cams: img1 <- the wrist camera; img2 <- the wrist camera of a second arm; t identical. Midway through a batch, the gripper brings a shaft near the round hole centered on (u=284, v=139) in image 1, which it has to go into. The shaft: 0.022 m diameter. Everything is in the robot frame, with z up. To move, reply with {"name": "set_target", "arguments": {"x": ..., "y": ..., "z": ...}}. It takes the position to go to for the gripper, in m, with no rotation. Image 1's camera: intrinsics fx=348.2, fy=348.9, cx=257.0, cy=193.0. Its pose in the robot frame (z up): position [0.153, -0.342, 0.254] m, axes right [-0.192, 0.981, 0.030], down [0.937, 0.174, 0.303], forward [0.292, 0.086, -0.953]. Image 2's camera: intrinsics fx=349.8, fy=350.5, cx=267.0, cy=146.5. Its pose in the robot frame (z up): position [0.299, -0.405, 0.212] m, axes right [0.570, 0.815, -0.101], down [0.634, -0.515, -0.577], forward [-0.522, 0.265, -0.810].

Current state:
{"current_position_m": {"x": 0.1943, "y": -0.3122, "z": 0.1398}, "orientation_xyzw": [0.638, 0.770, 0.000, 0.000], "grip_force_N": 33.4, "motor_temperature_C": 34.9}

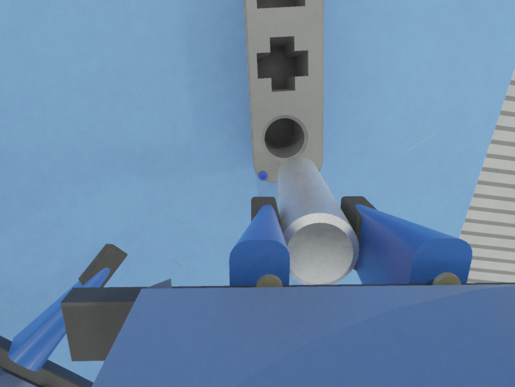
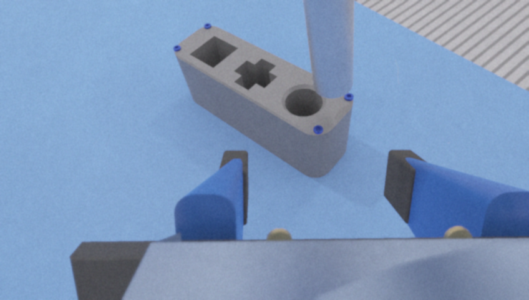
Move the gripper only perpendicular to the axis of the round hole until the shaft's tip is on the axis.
{"name": "set_target", "arguments": {"x": 0.1785, "y": -0.3210, "z": 0.1398}}

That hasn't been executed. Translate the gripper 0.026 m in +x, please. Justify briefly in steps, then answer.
Now at {"x": 0.1943, "y": -0.3122, "z": 0.1398}
Move by {"x": 0.0260, "y": 0.0000, "z": 0.0000}
x: 0.1943 + 0.0260 = 0.2203
y: -0.3122 + 0.0000 = -0.3122
z: 0.1398 + 0.0000 = 0.1398
Answer: {"name": "set_target", "arguments": {"x": 0.2203, "y": -0.3122, "z": 0.1398}}
